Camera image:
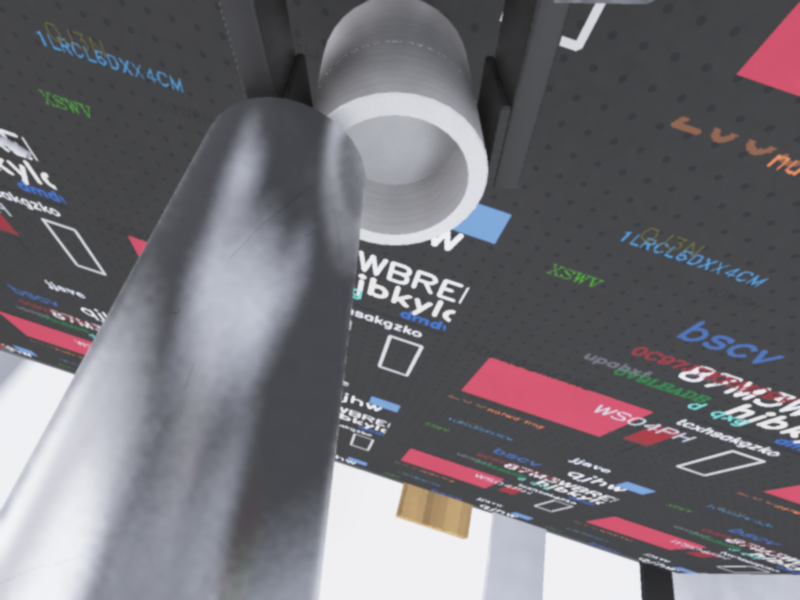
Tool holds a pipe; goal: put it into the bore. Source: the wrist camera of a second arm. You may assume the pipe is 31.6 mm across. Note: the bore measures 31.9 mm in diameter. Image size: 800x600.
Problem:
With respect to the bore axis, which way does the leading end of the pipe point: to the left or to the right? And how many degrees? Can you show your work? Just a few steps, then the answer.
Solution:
Leading end at (288, 174)
50 mm back along its center line: (217, 409)
If it were straight, that would be at (232, 416)
The difference has a component of 12.9 px to the left
At about 7.97 px/mm, that's 12.9 / 7.97 = 1.6 mm
Its back end leans asin(1.6 / 50) = 2° that way, so its leading end points to the right
=> 2° right

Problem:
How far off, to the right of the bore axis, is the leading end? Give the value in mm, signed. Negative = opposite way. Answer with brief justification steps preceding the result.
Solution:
Leading end at (288, 174), bore at (394, 183)
Gap along the axis ≈ 3.1 mm
Pushed straight in, it lands at (290, 164)
Its miss has a component of 106.1 px to the left
Scale that way ≈ 4.78 px/mm
Offset = 106.1 / 4.78 = 22.2 mm
=> -22.2

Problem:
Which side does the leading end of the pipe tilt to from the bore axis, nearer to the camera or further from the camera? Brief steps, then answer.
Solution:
Leading end at (288, 174)
50 mm back along its center line: (217, 409)
If it were straight, that would be at (232, 416)
The difference has a component of 5.3 px nearer to the camera
At about 2.78 px/mm, that's 5.3 / 2.78 = 1.9 mm
Its back end leans asin(1.9 / 50) = 2° that way, so its leading end points further from the camera
=> further

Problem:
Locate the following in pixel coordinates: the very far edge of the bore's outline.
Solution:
(382, 234)

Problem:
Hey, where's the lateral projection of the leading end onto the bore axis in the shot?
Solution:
(394, 193)
